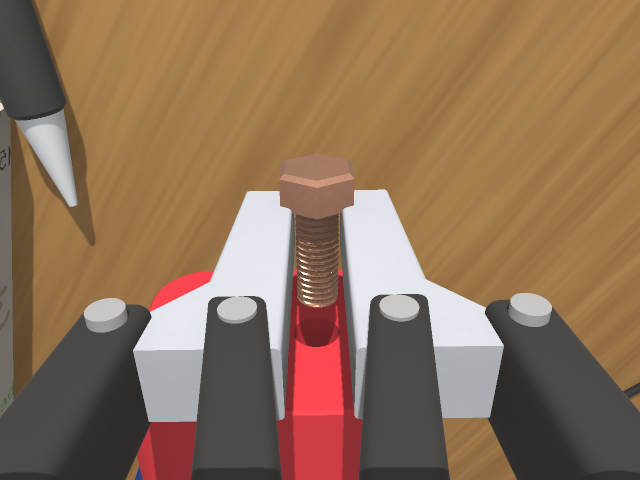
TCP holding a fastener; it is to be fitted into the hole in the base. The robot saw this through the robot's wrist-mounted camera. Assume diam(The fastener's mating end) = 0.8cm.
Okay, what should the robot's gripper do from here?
It's lined up and straight, so slide it straight in.
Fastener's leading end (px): [317, 296]
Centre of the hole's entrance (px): [316, 331]
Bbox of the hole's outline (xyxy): [293, 318, 339, 346]
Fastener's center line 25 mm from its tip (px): [316, 176]
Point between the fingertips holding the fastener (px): [317, 218]
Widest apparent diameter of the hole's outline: 45 px
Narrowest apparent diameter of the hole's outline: 29 px
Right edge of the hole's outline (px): [339, 331]
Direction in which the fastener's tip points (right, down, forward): [0.00, 0.88, 0.48]
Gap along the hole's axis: 9 mm
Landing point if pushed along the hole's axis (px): [318, 332]
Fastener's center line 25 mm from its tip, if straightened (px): [316, 176]
